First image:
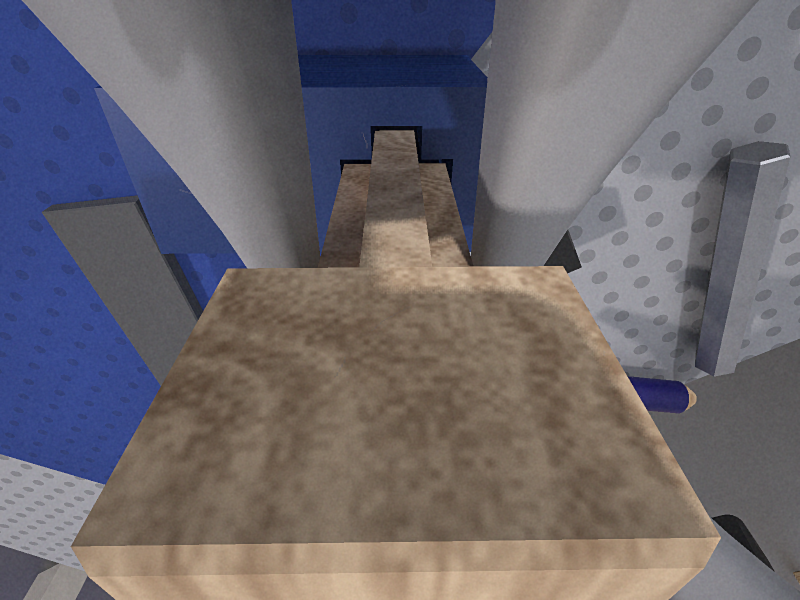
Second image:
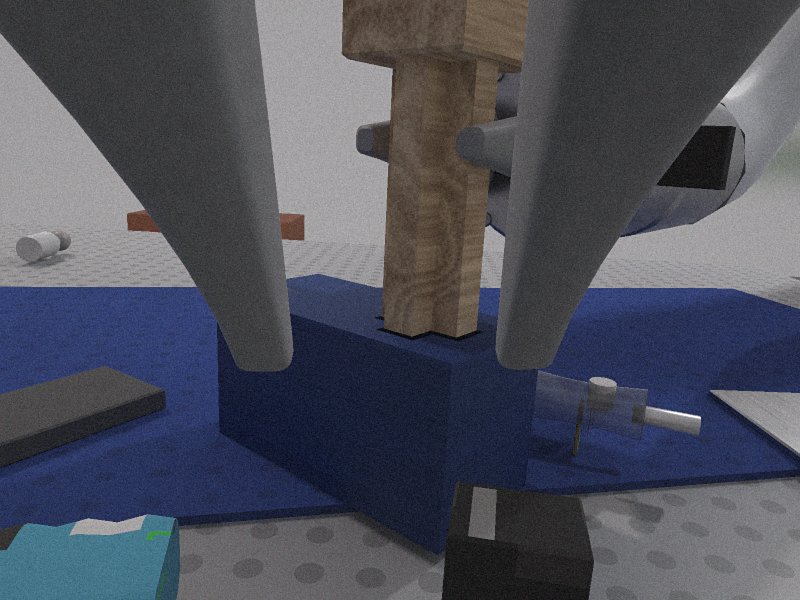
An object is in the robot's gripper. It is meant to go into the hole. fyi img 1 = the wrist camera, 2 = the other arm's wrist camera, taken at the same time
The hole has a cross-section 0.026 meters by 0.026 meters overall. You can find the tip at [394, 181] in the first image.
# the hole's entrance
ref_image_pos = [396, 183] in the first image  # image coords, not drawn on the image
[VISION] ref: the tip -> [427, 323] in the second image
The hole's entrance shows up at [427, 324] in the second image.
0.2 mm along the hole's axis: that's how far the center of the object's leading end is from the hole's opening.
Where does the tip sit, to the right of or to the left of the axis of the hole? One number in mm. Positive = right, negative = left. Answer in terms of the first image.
-0.4
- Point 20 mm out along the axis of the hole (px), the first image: [397, 222]
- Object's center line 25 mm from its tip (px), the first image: [395, 233]
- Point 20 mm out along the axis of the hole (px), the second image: [433, 244]
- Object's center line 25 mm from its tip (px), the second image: [434, 222]
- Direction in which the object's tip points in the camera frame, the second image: [-0.05, 0.97, 0.24]
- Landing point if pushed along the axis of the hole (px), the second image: [427, 324]
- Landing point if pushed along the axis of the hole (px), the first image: [394, 181]
